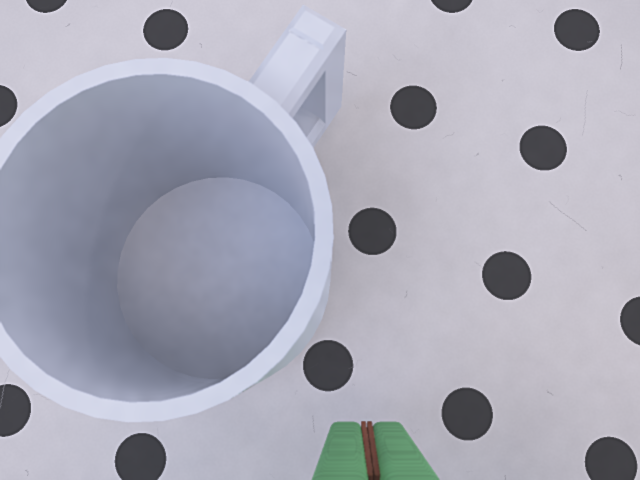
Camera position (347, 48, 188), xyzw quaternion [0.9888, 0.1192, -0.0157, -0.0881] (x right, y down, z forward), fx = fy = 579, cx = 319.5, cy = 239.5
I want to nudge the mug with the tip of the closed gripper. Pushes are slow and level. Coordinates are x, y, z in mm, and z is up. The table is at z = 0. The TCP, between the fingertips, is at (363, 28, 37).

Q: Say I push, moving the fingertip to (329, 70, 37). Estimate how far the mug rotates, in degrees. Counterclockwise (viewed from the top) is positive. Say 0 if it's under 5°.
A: 16
